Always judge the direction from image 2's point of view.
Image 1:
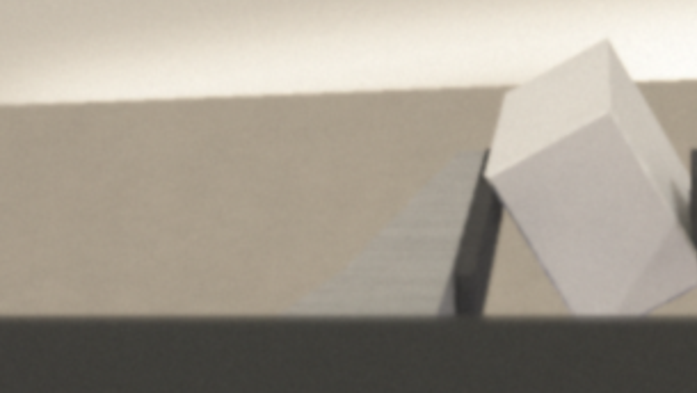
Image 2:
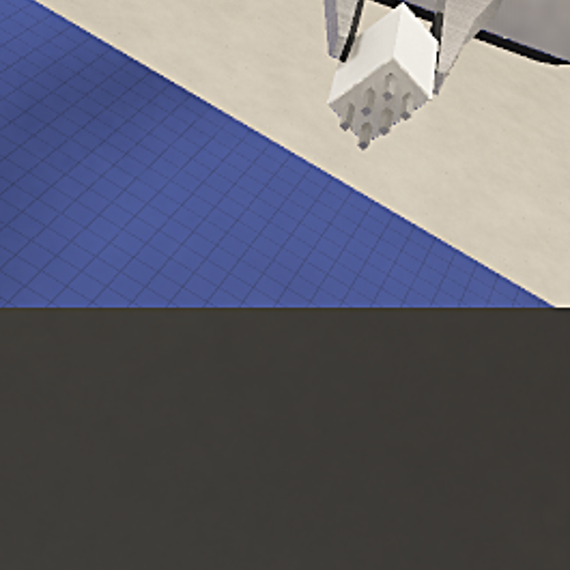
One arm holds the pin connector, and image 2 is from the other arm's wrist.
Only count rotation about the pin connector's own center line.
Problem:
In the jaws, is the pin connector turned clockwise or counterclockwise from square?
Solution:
Clockwise
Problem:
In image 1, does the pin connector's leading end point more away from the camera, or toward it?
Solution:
Away
